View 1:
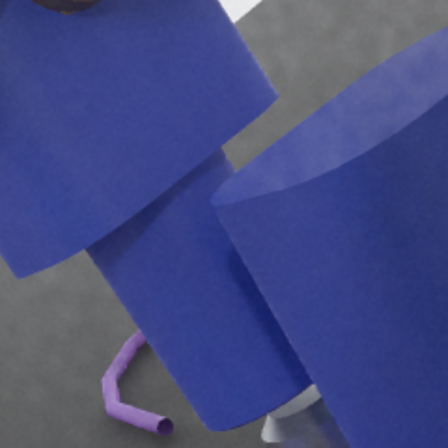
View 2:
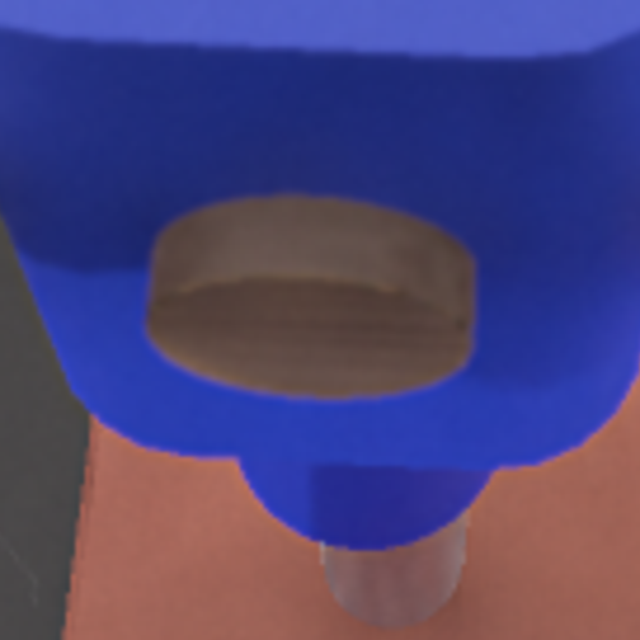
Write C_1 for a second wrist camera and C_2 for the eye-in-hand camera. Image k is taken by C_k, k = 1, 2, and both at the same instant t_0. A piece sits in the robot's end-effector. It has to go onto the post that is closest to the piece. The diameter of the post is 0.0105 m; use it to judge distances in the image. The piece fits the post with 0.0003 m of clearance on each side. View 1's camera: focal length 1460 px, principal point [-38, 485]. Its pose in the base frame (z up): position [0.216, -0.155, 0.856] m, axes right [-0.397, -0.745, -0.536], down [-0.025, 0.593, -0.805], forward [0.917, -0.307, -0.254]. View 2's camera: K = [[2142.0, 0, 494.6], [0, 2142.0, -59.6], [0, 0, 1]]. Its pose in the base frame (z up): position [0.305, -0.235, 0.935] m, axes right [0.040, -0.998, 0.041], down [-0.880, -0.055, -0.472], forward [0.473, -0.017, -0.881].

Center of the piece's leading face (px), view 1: [275, 384]
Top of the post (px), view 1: [298, 399]
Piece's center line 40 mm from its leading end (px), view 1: [54, 52]
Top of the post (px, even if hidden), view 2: [392, 430]
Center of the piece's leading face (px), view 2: [369, 414]
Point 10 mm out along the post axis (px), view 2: [392, 382]
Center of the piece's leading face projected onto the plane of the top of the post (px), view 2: [369, 427]
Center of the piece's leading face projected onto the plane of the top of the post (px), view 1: [288, 406]
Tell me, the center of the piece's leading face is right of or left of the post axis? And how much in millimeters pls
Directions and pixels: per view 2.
Left, 1 mm
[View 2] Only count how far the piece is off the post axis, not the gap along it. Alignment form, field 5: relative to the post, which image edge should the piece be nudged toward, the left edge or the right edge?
Right edge
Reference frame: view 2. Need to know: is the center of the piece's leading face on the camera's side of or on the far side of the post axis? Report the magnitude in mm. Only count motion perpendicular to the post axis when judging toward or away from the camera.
0 mm
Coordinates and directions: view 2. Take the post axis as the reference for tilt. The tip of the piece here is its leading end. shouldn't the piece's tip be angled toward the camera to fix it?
no
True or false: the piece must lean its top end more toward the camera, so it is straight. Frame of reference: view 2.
True
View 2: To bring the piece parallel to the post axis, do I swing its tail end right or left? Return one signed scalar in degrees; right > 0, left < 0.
0.8
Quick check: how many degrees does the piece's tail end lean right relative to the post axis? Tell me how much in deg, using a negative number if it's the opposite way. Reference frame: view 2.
-0.8
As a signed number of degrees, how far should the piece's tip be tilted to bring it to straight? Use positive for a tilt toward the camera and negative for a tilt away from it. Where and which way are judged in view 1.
-2.8°
